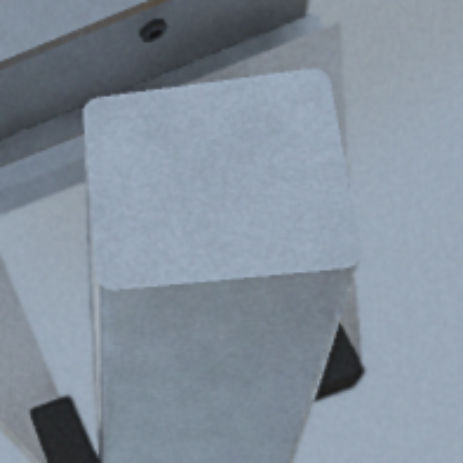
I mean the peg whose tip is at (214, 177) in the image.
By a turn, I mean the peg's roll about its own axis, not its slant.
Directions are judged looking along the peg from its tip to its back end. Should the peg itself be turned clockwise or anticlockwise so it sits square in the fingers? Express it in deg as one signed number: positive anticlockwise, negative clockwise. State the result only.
+18
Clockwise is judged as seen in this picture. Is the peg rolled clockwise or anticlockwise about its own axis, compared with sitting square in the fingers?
Clockwise
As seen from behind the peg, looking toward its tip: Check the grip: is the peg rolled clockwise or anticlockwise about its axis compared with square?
Anticlockwise
